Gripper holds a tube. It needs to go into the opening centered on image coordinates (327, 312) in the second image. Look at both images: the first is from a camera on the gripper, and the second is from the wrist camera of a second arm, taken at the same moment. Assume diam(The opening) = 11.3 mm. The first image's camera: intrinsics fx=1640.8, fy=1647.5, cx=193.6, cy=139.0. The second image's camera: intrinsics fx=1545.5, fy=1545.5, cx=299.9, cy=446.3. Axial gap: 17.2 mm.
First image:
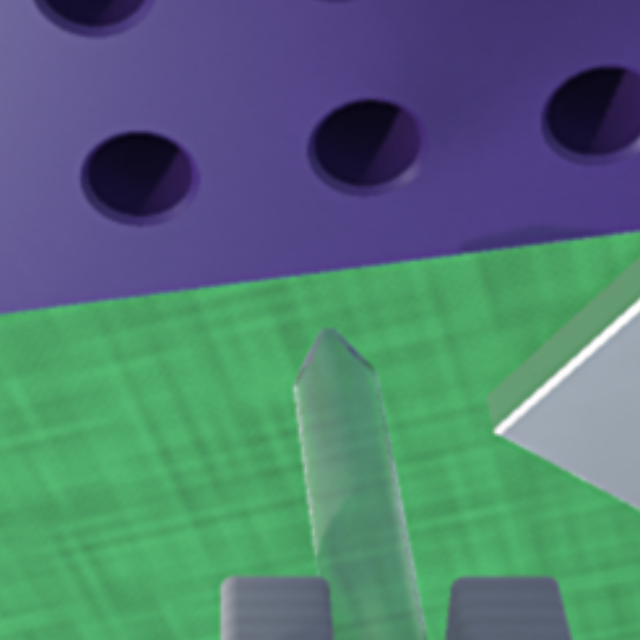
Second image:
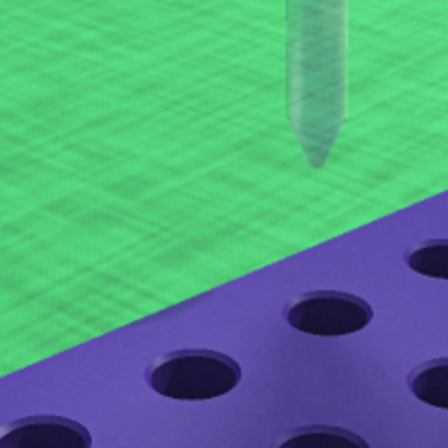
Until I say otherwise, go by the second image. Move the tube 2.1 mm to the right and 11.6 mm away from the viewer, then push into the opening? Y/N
No. That move goes the wrong way. Swing the tube's tail end 2 degrees away from the viewer, pivoting on its leading end. Shift the tube 2.1 mm to the right and 11.6 mm toward the viewer. Then slide it straight in.
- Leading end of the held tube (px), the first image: (328, 335)
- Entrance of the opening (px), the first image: (368, 148)
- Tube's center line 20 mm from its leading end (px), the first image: (351, 481)
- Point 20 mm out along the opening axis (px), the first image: (386, 271)
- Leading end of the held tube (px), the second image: (316, 164)
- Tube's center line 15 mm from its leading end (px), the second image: (316, 64)
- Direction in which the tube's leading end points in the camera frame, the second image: [0.01, 0.80, 0.60]
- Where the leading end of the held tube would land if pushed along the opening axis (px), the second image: (314, 272)
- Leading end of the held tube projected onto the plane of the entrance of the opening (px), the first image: (318, 228)
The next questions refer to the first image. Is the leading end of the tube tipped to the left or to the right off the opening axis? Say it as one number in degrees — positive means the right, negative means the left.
-2
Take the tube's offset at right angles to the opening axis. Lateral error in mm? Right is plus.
-6.4 mm
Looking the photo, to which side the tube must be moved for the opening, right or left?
Right
